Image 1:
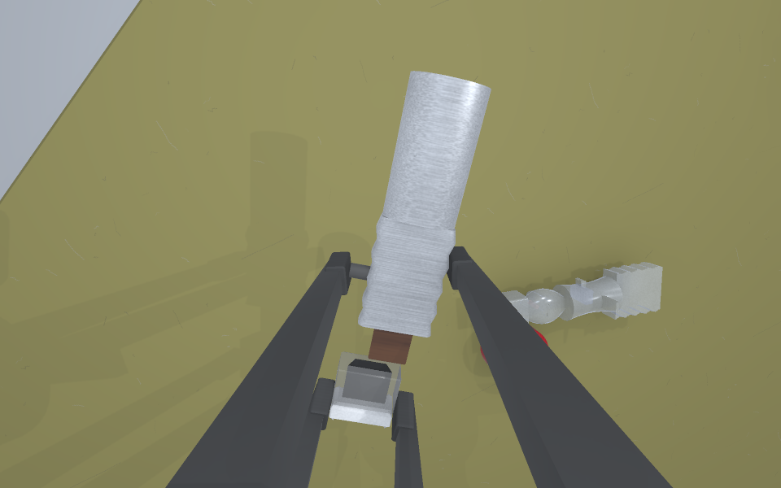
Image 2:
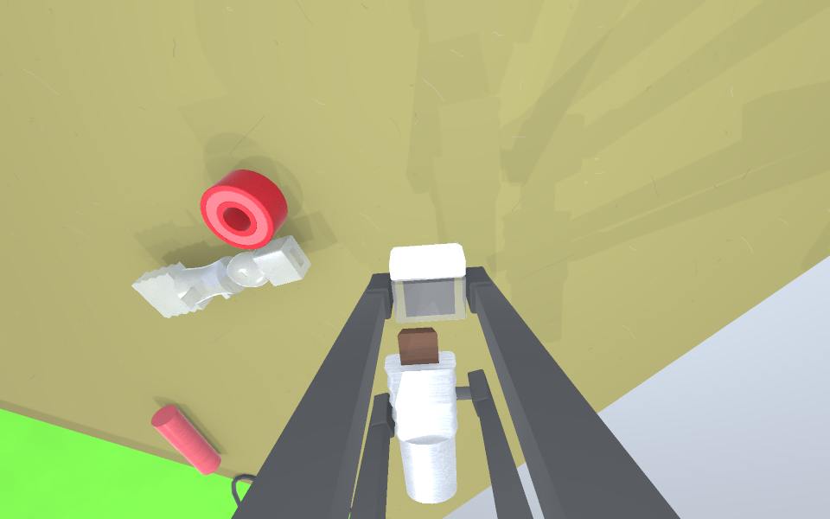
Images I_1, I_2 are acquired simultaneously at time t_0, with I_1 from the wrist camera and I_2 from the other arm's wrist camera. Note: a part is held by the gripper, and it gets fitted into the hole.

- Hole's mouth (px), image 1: (370, 365)
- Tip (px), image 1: (386, 359)
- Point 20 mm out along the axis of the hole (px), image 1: (380, 319)
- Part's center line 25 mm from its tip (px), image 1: (400, 299)
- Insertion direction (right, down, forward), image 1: [-0.20, 0.93, 0.30]
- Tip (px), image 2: (417, 330)
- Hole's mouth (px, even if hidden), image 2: (430, 311)
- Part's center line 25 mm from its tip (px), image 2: (421, 381)
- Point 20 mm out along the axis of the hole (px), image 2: (433, 354)
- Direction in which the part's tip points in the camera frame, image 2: [-0.07, -0.87, -0.48]
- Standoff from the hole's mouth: 5.8 mm
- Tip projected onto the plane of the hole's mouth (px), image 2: (415, 317)
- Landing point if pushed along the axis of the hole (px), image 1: (383, 372)
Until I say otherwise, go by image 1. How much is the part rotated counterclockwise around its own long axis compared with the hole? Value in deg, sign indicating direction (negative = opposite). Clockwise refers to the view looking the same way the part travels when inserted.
0.6
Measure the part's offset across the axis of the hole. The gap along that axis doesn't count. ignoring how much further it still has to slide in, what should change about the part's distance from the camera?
make it farther
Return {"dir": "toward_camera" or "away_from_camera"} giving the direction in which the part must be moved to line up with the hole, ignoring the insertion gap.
{"dir": "away_from_camera"}
